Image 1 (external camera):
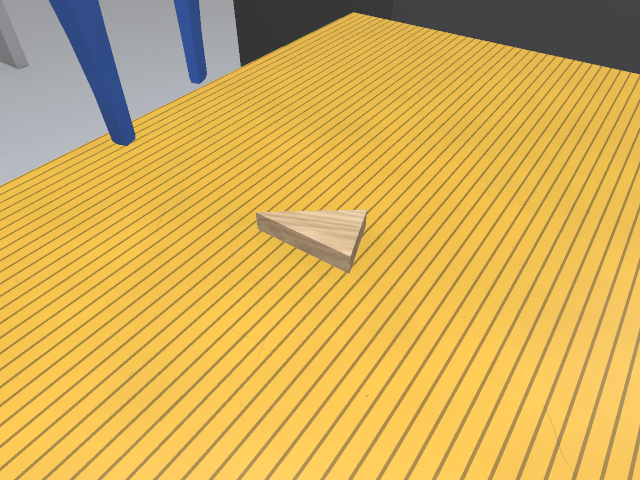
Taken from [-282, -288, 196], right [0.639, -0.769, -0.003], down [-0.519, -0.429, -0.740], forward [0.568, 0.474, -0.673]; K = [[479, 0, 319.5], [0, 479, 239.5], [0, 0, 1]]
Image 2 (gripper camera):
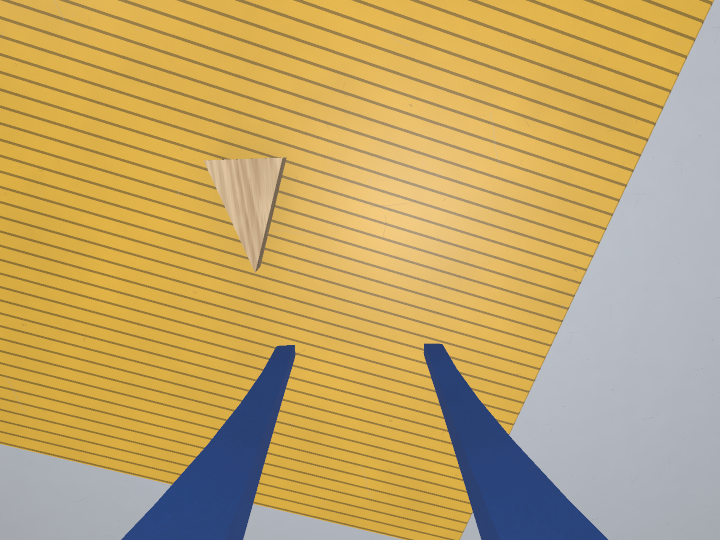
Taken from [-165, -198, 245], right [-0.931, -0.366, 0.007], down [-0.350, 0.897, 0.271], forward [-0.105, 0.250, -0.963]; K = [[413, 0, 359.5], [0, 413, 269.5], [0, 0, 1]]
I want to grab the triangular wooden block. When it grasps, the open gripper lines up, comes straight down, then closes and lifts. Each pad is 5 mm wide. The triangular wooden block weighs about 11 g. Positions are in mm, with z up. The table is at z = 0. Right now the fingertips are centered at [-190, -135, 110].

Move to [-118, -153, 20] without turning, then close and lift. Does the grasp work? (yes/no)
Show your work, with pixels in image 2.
Open fingertips: [202, 200] and [287, 199]
Their height above the table: 20 mm
Way in: clear.
Between the pads: nothing. They close 7 mm short of it.
Answer: no
